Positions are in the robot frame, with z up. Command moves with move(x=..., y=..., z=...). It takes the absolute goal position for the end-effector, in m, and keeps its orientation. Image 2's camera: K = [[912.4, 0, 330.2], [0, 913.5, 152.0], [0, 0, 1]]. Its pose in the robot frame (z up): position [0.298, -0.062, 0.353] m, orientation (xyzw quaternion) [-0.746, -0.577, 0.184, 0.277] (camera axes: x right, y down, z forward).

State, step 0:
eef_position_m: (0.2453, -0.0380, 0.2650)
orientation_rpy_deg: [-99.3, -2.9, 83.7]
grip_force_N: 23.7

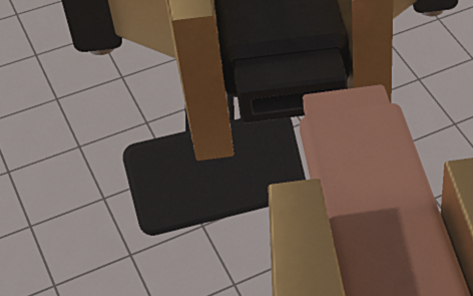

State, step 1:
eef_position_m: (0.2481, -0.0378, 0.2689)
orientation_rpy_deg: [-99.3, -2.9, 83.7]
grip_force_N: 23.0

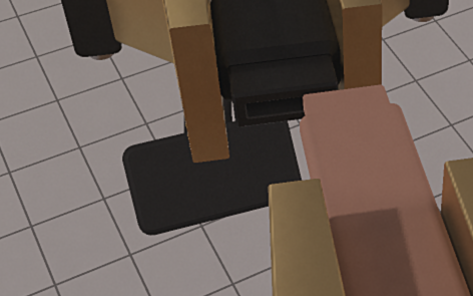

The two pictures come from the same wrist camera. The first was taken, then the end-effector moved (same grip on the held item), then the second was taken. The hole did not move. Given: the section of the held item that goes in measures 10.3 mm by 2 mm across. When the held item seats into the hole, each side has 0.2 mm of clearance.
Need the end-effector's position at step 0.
(0.2453, -0.0380, 0.2650)
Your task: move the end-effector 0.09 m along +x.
move(x=0.3381, y=-0.0378, z=0.2689)
